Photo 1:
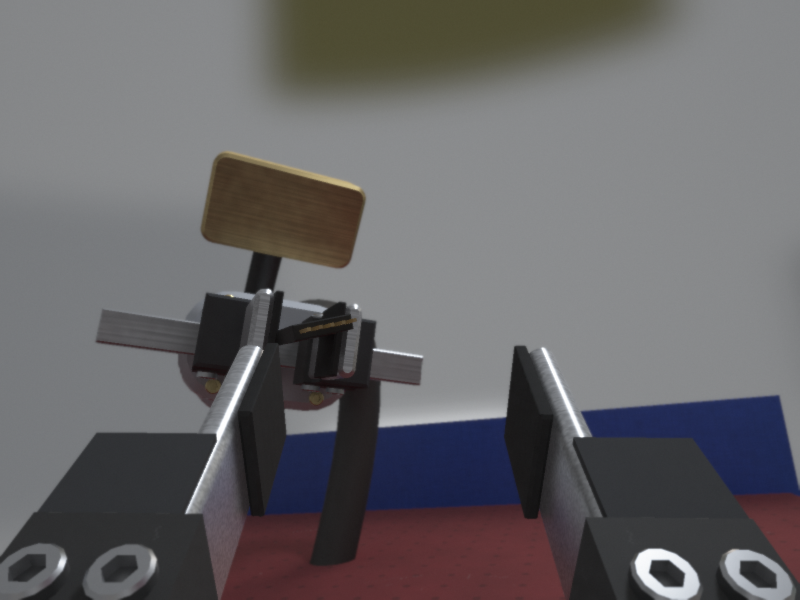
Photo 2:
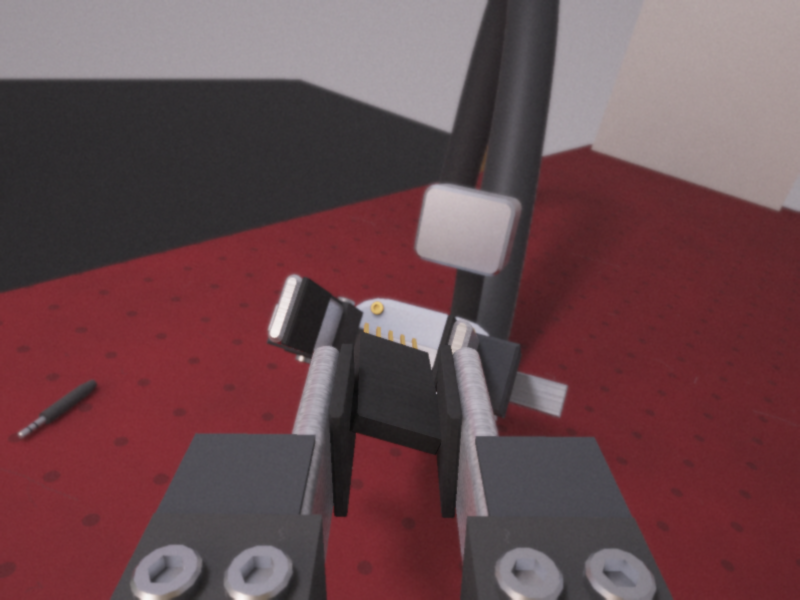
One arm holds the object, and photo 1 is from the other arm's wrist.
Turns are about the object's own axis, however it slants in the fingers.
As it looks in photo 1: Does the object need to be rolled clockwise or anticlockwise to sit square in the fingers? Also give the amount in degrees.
Clockwise, 20 degrees
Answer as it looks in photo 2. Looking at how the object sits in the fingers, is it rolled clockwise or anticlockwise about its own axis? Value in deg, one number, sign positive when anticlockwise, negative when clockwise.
-20
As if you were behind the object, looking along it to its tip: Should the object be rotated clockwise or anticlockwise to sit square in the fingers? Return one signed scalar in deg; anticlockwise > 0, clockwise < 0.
20
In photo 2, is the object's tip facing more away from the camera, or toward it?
Away
